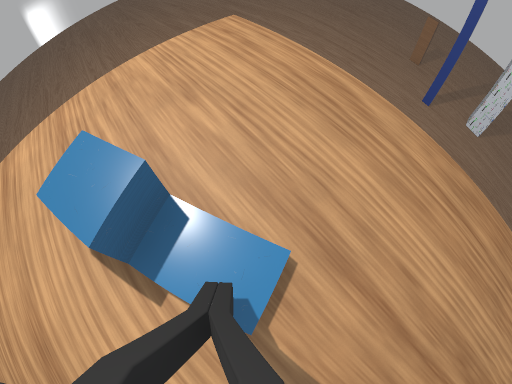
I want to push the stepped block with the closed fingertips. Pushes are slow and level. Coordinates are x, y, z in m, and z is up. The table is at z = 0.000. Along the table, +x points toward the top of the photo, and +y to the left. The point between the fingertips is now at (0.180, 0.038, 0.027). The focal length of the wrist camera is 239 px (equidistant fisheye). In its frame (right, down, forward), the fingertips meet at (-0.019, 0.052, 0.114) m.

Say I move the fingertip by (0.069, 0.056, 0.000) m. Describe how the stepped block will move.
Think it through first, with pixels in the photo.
The push goes from (219, 294) to (141, 178).
In the photo, it goes mostly up.
The center of mass is at (126, 213). Projected to the push's height, it's at (123, 210).
The push's line passes right of the center of mass.
Pushing up, right of the center of mass, turns it counterclockwise.
Answer: It slides, and turns counterclockwise by about 15° (seen from above).

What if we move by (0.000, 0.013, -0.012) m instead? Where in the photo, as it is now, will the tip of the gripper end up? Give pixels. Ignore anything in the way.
(201, 293)

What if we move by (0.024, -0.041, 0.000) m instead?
(297, 249)

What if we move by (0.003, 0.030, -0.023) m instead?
(179, 288)

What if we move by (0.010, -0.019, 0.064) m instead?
(254, 250)

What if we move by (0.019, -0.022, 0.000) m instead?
(262, 258)
